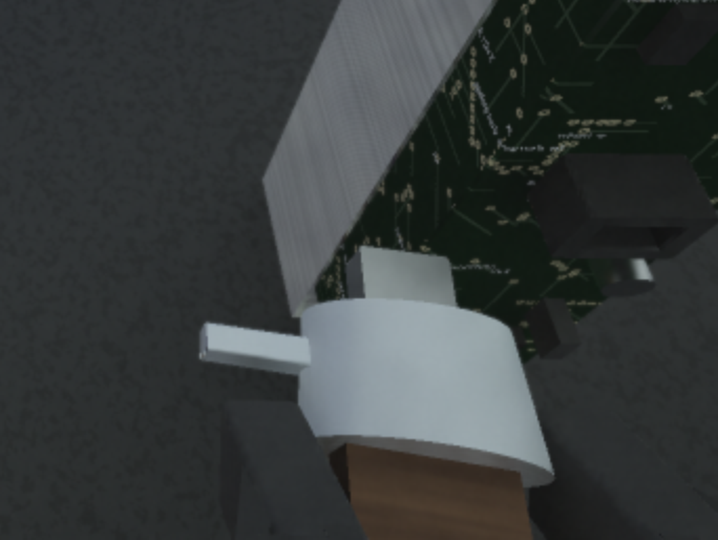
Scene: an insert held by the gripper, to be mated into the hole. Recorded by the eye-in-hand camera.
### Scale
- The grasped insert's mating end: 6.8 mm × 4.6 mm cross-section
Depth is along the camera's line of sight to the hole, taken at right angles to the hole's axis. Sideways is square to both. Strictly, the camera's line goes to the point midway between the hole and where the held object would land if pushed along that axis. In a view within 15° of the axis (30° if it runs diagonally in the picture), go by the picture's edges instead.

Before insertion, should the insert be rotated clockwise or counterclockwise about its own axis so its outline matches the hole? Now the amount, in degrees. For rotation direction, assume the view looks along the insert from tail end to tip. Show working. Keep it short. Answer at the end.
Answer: Across its tip, its midline runs from x=352, y=254 to x=439, y=266
Matched to the hole, that would run from x=352, y=254 to x=438, y=266
So it's rolled about 1° counterclockwise
Answer: 1° clockwise

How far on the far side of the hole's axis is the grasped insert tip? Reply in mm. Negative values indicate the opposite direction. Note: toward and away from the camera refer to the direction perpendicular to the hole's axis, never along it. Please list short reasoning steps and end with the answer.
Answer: Tip at x=395, y=260, hole at x=632, y=238
Gap along the axis ≈ 6.4 mm
Pushed straight in, it lands at x=373, y=187
Its miss has a component of 97.9 px closer to the camera
Scale that way ≈ 4.64 px/mm
Offset = 97.9 / 4.64 = 21.1 mm
Answer: -21.1

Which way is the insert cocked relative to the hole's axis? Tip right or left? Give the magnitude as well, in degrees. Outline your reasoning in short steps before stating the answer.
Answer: Tip at x=395, y=260
10 mm back along its center line: x=411, y=390
If it were straight, that would be at x=433, y=389
The difference has a component of 21.6 px left
At about 14.02 px/mm, that's 21.6 / 14.02 = 1.5 mm
Its tail end leans asin(1.5 / 10) = 9° that way, so its tip points right
Answer: 9° right

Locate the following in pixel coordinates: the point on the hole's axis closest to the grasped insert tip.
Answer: x=665, y=309
